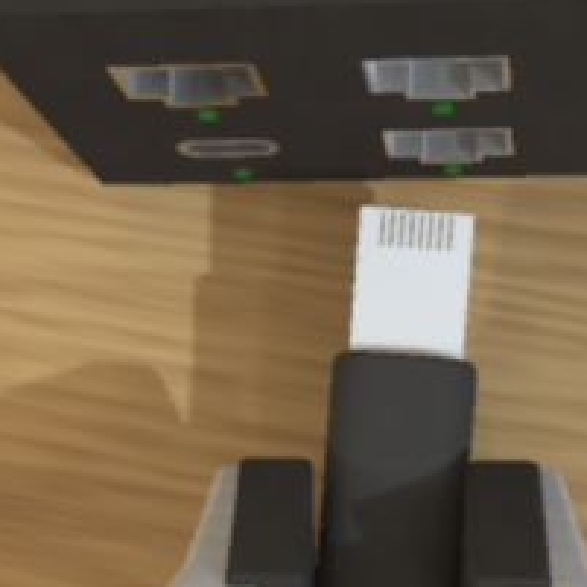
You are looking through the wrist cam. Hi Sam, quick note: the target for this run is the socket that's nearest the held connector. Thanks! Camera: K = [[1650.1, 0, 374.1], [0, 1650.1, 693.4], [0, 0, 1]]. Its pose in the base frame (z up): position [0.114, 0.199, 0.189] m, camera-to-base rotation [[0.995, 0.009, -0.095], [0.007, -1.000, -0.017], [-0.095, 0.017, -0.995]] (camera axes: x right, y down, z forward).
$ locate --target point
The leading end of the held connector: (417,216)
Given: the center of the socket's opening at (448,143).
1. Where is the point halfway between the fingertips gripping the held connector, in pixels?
(388,551)
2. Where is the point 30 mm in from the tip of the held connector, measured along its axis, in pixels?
(393,503)
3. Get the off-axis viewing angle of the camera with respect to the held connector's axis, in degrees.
78 degrees
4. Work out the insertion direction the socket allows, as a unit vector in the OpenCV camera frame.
[0.01, -1.00, -0.02]
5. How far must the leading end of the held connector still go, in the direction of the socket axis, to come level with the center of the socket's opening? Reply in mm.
7.7 mm
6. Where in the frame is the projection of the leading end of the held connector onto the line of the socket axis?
(447,216)
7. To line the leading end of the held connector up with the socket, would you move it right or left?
Right
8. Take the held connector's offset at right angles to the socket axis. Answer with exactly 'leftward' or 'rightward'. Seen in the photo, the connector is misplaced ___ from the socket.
leftward
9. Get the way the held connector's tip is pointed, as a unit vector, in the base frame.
[0.08, 1.00, 0.04]
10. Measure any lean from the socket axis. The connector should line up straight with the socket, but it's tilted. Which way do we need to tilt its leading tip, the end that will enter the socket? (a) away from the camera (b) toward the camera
a
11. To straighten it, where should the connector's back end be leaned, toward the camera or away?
It should be leaned toward the camera.
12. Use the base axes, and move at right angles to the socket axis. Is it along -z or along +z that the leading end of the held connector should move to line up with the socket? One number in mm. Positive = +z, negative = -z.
-0.2
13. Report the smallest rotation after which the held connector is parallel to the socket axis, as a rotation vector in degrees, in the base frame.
[-2, 0, 5]
